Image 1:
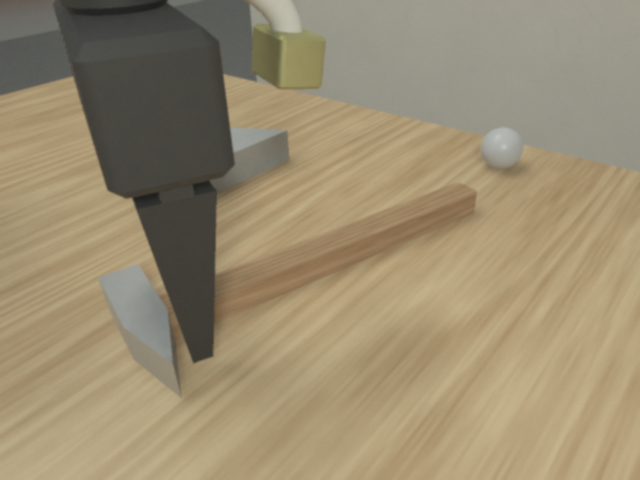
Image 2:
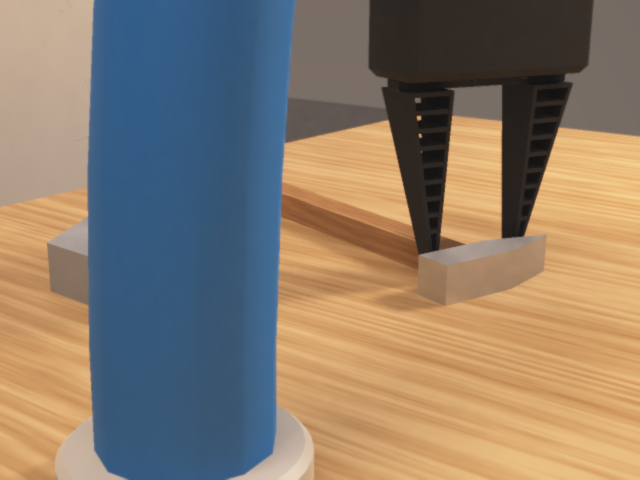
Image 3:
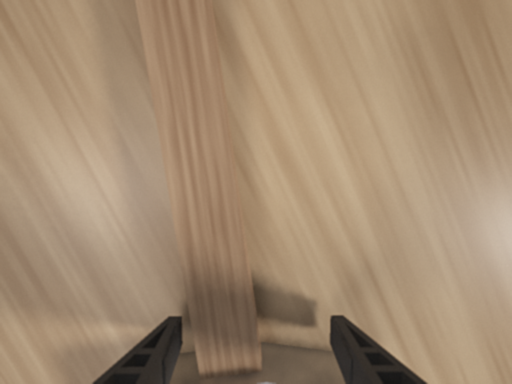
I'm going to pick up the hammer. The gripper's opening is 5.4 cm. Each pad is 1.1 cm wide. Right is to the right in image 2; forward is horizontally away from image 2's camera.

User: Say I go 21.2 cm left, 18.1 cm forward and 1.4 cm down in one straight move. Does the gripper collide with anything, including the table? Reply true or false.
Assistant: true
